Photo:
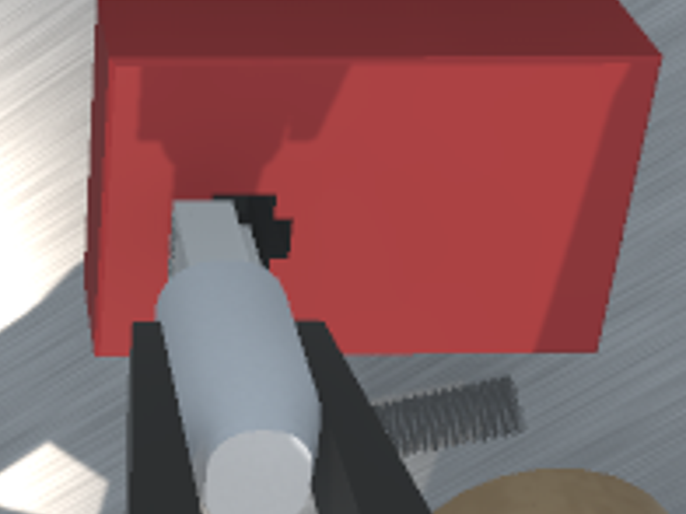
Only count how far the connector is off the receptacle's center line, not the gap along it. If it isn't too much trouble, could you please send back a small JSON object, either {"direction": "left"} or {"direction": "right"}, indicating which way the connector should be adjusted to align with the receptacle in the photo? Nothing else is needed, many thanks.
{"direction": "right"}
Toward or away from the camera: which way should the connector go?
Away from the camera
